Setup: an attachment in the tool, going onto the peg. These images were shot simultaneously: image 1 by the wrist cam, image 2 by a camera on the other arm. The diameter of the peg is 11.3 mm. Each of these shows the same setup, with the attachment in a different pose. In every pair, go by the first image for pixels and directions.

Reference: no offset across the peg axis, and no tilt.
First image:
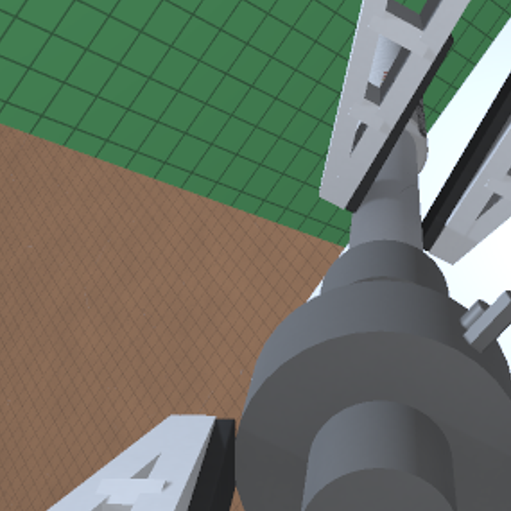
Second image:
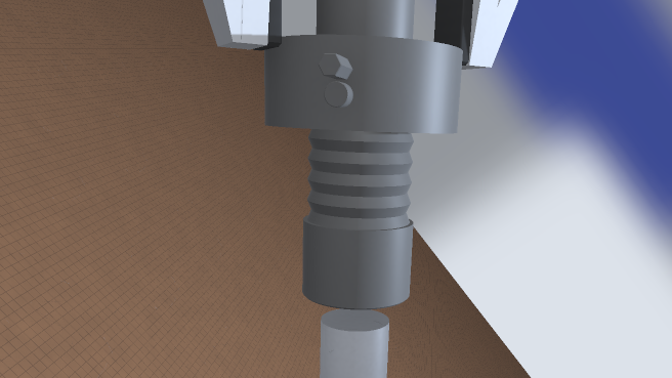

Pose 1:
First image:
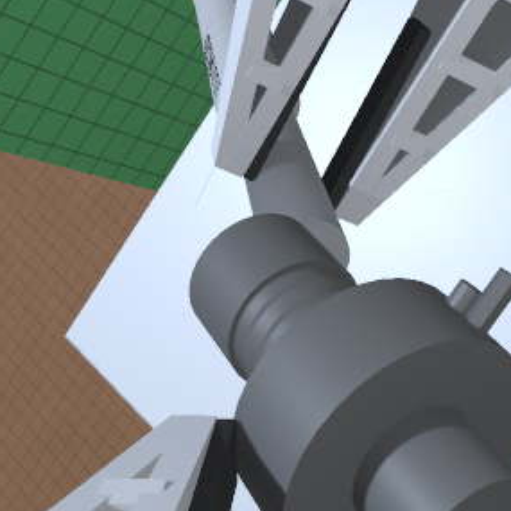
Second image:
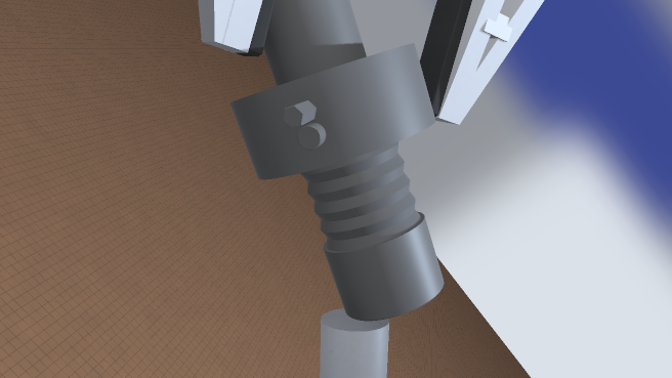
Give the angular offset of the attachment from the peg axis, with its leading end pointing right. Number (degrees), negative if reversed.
-17
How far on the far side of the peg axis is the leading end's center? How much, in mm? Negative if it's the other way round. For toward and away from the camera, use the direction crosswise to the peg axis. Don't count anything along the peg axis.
-1.7
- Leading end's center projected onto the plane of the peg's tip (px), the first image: x=251, y=262
